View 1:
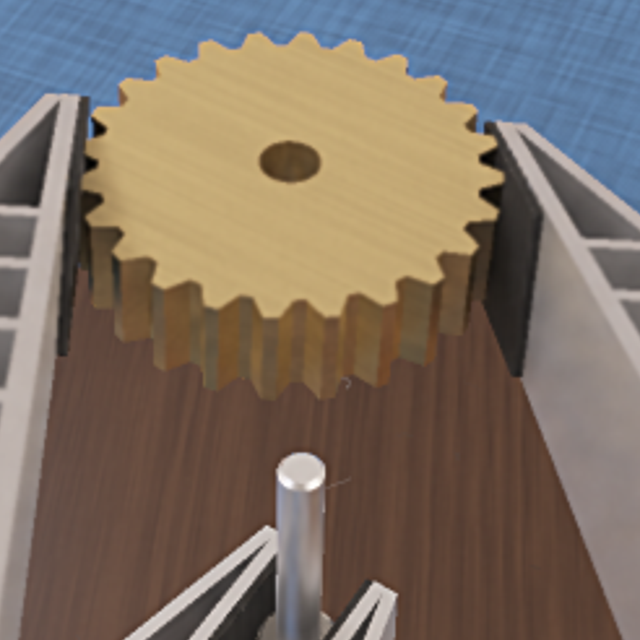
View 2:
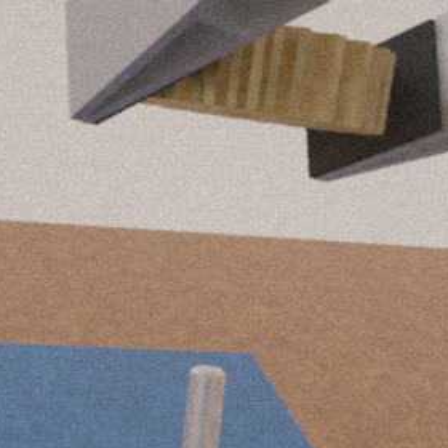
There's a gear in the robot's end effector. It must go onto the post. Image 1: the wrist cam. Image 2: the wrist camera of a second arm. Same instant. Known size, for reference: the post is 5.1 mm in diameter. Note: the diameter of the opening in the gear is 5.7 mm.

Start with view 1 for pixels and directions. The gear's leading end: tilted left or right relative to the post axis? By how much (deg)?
1° left

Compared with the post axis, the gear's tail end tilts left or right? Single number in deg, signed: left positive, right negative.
-1

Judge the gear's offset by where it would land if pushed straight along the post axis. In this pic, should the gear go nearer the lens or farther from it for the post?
Farther

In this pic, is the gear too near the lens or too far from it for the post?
Too near

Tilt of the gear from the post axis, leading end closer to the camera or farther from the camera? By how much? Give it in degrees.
1° farther

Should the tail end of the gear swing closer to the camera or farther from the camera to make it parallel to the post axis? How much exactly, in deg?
1° farther

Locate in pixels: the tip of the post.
[301, 468]

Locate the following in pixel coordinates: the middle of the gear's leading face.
[286, 242]

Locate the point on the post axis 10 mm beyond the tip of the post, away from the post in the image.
[302, 402]

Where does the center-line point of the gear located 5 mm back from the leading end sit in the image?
[288, 202]

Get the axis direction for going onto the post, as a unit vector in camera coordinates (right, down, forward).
[-0.02, 0.82, 0.58]

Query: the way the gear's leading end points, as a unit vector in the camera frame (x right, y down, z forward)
[-0.05, 0.80, 0.59]

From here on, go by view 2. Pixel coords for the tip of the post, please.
[208, 368]

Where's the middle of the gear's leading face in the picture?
[239, 114]

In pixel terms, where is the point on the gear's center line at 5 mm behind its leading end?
[244, 75]

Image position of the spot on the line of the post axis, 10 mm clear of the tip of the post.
[215, 298]

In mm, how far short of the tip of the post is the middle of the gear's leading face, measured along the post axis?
34.9 mm

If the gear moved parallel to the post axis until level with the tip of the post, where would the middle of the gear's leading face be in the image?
[210, 373]

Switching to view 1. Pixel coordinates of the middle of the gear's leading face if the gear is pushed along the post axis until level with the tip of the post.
[283, 491]

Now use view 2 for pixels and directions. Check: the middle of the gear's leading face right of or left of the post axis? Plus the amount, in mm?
0.4 mm right
